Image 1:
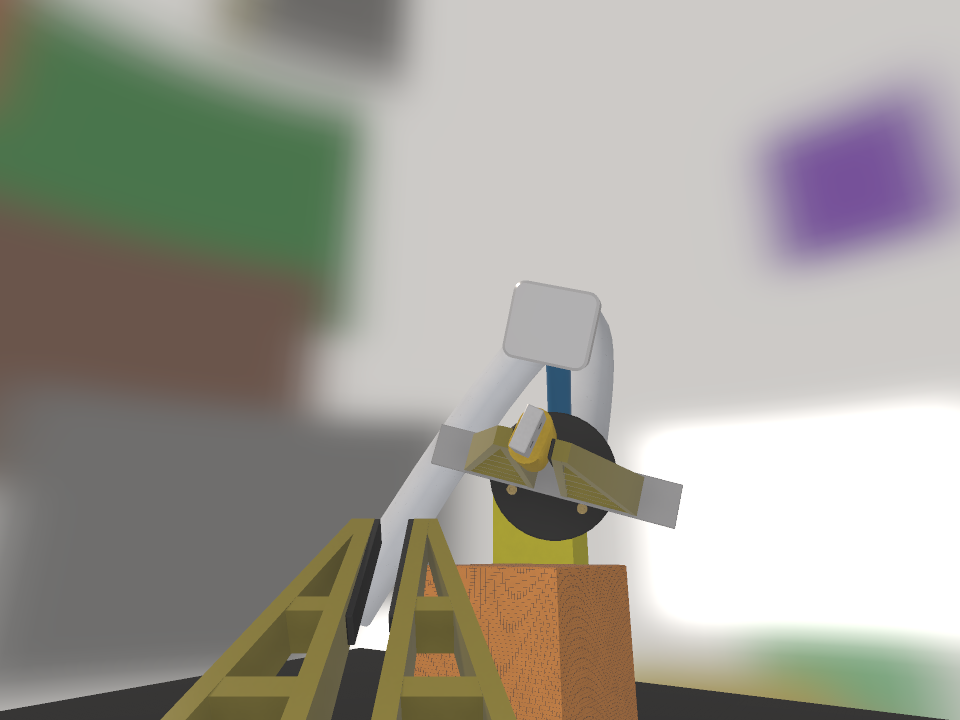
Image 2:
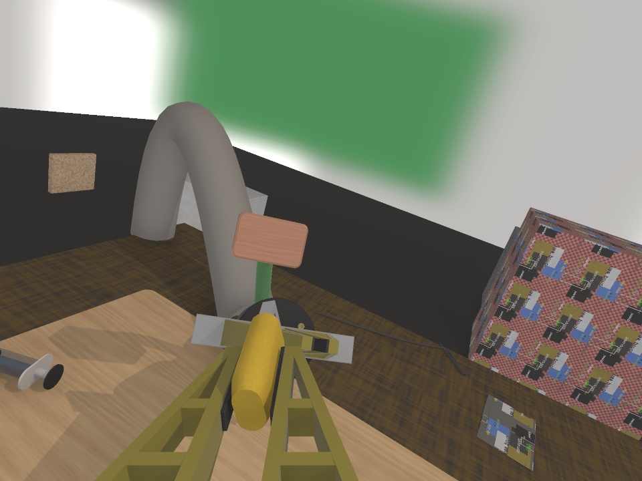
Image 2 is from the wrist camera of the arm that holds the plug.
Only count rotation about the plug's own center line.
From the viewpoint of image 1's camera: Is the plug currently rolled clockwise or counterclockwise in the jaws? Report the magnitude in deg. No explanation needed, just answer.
Clockwise, 11 degrees
